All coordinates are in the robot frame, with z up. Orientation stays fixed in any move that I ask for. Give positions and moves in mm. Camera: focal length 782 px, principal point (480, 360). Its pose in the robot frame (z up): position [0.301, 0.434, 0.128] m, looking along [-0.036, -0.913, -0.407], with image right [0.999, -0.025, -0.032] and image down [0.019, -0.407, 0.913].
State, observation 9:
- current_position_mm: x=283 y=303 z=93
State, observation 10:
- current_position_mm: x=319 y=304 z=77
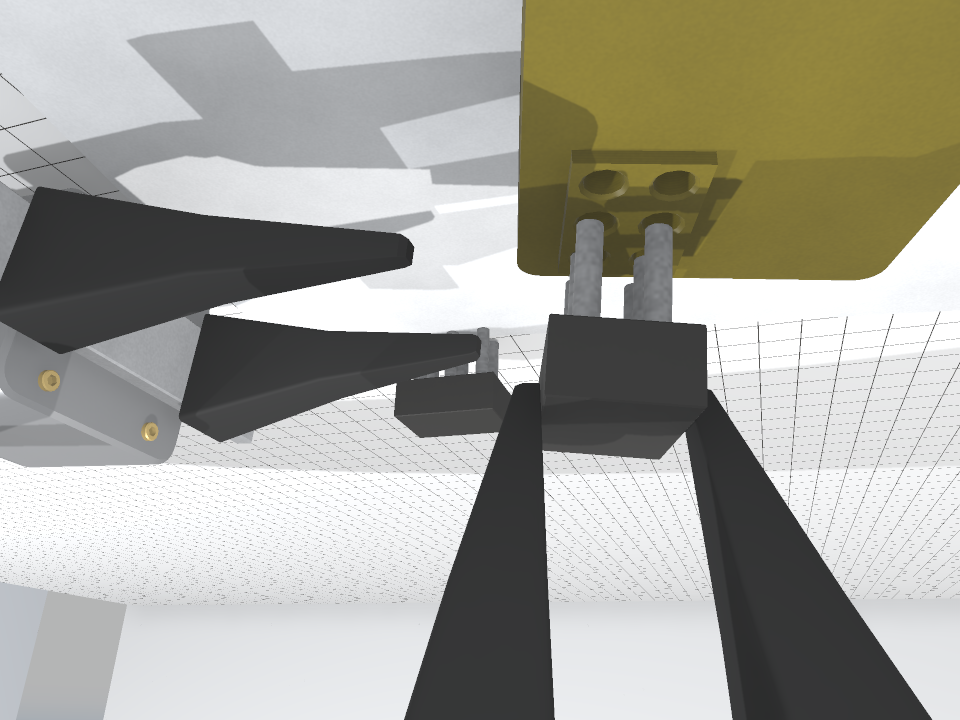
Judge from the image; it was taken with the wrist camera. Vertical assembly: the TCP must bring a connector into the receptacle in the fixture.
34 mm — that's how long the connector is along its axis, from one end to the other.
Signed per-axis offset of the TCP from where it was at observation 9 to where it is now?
x=36 y=1 z=-16
